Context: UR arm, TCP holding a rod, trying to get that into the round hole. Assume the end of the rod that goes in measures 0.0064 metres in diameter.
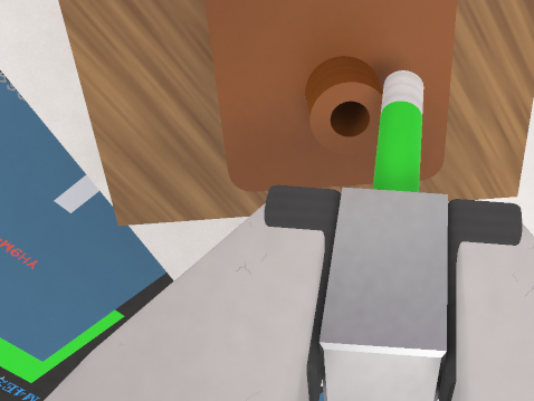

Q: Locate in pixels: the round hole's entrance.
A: (350, 119)
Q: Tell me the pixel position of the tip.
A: (403, 87)
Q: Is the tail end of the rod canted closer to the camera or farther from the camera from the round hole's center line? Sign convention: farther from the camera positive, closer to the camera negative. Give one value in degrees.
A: 9
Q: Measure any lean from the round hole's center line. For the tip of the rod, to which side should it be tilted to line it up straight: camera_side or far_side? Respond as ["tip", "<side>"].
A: ["tip", "far_side"]
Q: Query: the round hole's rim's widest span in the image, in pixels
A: 40
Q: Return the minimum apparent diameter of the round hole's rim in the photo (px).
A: 35
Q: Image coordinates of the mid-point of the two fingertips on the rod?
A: (393, 215)
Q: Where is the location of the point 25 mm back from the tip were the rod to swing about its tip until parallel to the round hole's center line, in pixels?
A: (437, 167)
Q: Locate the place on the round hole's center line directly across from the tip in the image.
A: (351, 126)
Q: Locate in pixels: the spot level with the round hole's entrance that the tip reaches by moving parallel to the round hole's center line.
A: (400, 80)
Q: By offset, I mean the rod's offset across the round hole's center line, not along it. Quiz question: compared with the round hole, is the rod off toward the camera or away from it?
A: Toward it
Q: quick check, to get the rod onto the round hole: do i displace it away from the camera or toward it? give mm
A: away from the camera, 3.7 mm
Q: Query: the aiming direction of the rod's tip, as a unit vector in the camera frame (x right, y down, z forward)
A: [0.06, -0.76, 0.65]
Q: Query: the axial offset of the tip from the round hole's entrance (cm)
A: 0.26
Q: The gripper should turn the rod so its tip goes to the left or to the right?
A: So the tip goes to the left.
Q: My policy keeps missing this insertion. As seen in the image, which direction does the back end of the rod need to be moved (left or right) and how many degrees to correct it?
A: Right, 16 degrees
